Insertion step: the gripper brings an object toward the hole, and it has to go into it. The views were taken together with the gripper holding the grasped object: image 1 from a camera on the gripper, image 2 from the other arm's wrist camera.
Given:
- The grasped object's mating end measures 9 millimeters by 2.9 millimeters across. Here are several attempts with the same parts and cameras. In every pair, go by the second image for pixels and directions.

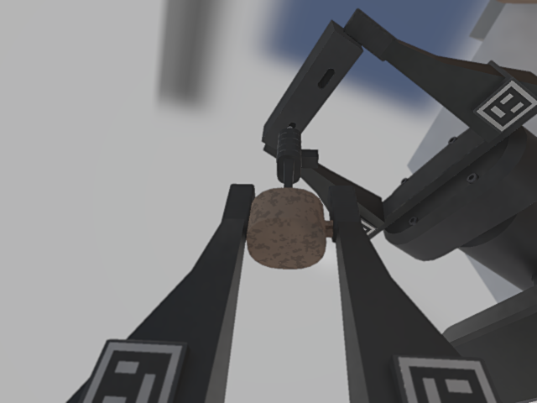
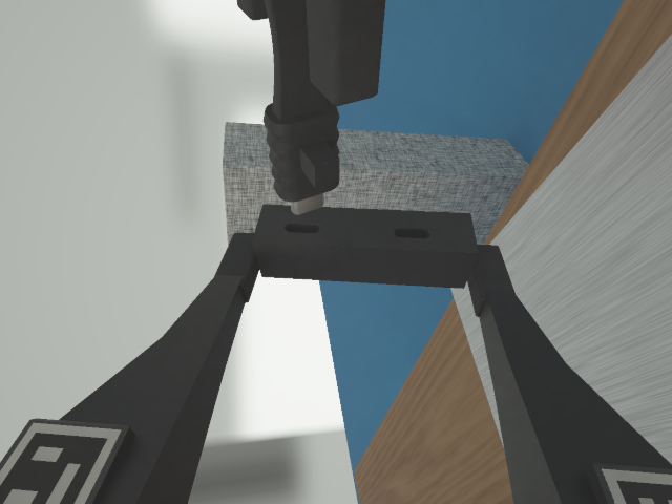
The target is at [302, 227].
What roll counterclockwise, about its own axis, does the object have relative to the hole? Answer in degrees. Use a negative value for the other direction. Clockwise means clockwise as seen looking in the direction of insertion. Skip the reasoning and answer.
+31.7

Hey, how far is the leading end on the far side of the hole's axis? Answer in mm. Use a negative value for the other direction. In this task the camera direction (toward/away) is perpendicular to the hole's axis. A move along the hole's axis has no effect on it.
+0.2

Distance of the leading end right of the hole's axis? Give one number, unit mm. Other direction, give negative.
+2.1

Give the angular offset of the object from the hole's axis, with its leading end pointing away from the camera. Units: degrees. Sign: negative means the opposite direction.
-0.5

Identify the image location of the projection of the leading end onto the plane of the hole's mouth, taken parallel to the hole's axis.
[310, 226]

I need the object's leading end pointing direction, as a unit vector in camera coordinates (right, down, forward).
[-0.01, 0.64, 0.77]

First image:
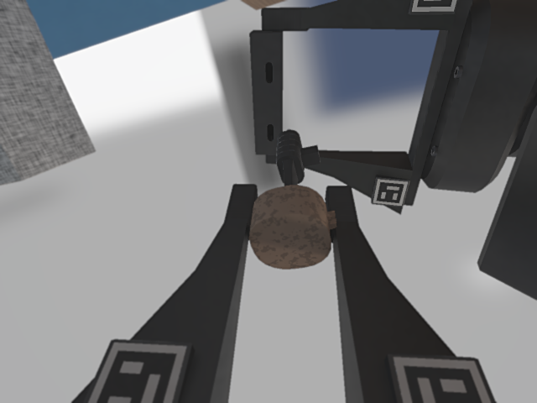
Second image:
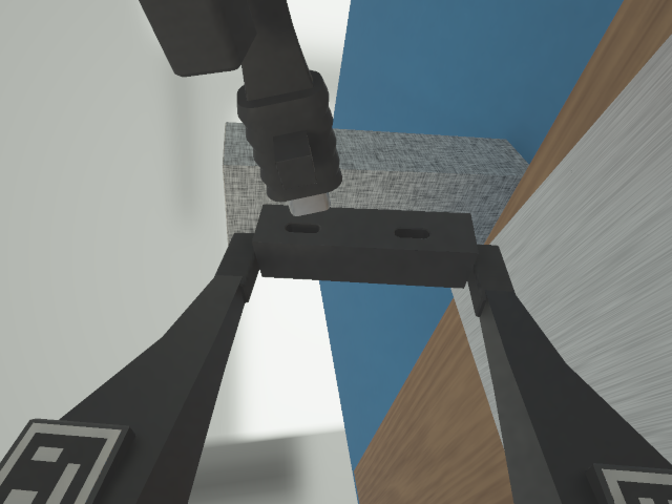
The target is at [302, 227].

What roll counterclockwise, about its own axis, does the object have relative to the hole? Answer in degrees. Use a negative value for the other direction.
+13.6

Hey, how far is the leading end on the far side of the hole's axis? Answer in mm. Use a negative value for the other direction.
-11.6

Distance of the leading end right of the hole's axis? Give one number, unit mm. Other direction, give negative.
+2.5

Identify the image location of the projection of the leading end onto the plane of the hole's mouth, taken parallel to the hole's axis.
[316, 259]

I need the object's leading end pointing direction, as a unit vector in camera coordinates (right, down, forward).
[0.13, 0.62, 0.77]

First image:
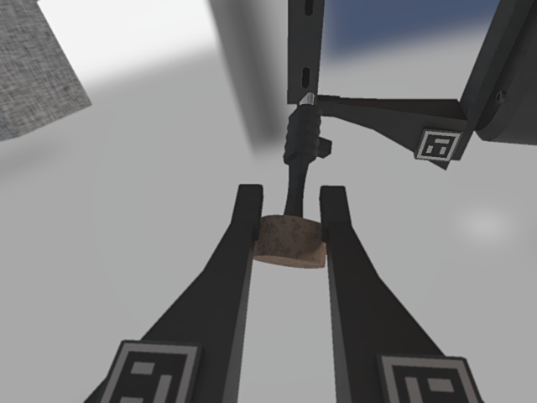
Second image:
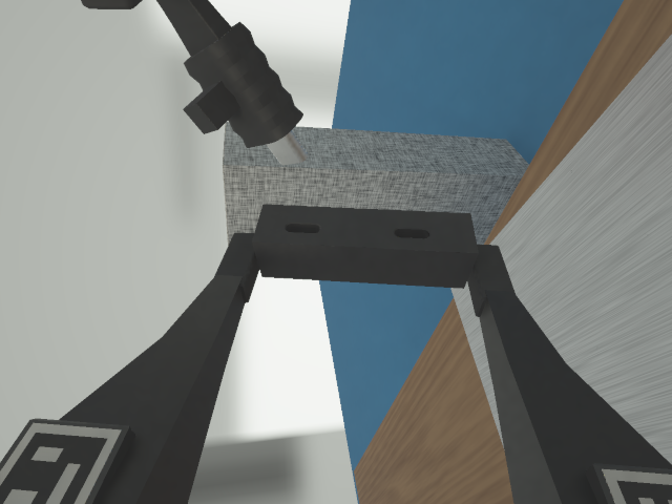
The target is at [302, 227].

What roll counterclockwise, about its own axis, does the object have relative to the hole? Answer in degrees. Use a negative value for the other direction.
-27.9

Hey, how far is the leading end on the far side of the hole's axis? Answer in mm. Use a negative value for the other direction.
0.0

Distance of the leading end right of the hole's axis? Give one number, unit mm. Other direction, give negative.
+0.1

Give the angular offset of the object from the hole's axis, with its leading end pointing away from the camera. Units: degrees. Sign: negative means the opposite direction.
-13.4

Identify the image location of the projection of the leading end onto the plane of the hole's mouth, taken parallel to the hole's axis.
[303, 227]

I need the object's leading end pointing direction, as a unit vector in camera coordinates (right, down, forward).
[0.50, 0.65, 0.58]

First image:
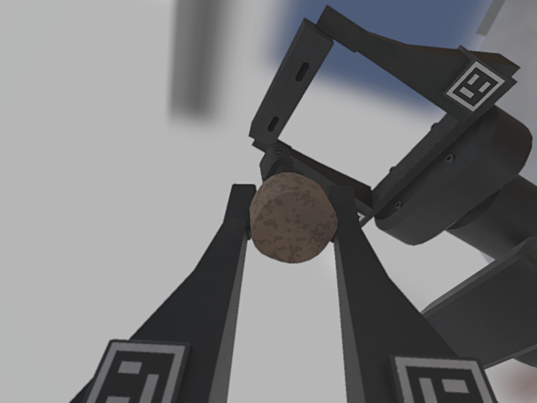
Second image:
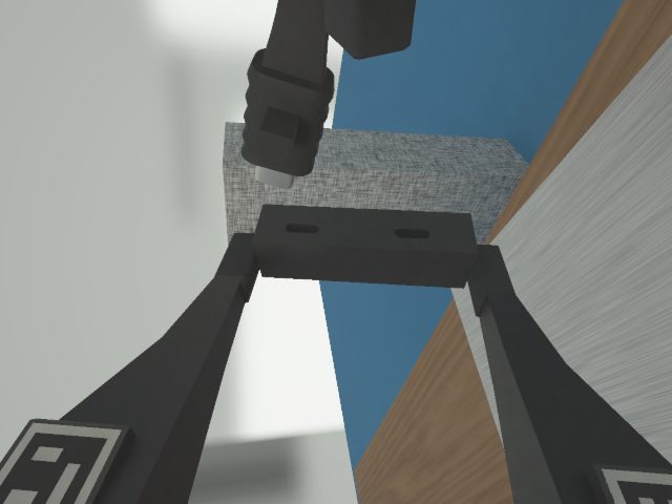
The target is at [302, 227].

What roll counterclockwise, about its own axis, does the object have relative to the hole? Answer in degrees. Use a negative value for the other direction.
-1.4

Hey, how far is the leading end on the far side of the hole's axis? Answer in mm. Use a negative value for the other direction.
-1.6

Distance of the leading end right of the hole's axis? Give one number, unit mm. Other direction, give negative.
-5.4

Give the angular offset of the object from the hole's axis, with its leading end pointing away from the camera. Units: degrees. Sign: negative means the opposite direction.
+6.5

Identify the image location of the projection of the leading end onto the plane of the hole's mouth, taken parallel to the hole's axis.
[283, 234]

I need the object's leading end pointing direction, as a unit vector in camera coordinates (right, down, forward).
[-0.26, 0.56, 0.78]
